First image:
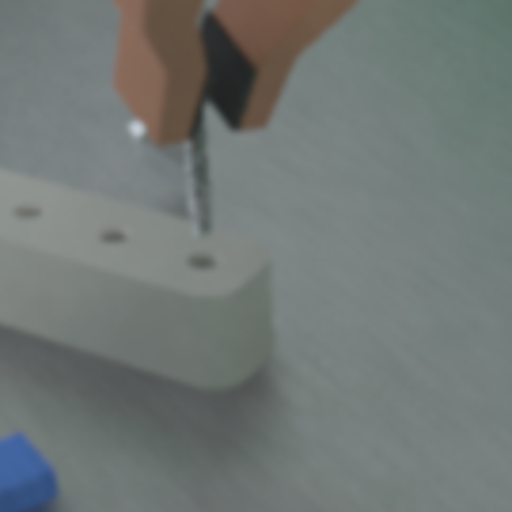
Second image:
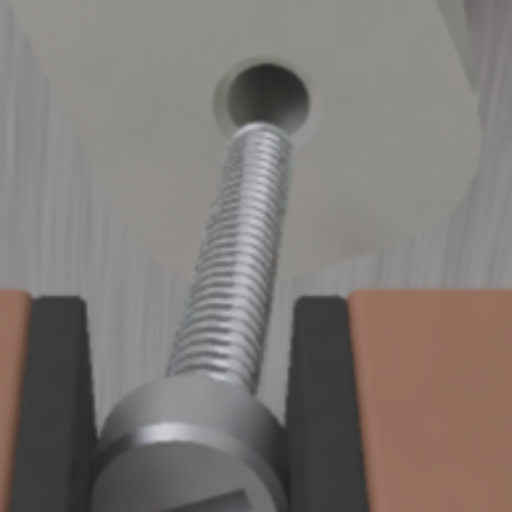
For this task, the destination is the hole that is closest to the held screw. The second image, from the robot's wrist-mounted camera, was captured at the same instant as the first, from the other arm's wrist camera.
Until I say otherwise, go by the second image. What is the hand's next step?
It's lined up and straight, so push it straight in.
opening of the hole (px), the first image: (204, 260)
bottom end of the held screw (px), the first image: (203, 231)
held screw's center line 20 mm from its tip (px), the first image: (197, 155)
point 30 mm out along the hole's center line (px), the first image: (195, 146)
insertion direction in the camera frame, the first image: [0.01, 0.73, 0.68]
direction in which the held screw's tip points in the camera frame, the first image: [0.01, 0.73, 0.68]
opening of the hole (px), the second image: (267, 107)
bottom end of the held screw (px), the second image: (261, 152)
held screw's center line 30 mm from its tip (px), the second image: (207, 401)
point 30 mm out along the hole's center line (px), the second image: (220, 317)
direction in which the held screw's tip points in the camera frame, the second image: [0.12, -0.39, 0.91]
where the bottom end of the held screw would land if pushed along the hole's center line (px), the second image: (270, 109)
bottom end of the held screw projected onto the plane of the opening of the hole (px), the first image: (205, 260)

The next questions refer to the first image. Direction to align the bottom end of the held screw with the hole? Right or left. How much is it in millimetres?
0 mm

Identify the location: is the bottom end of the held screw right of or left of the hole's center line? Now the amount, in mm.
0 mm
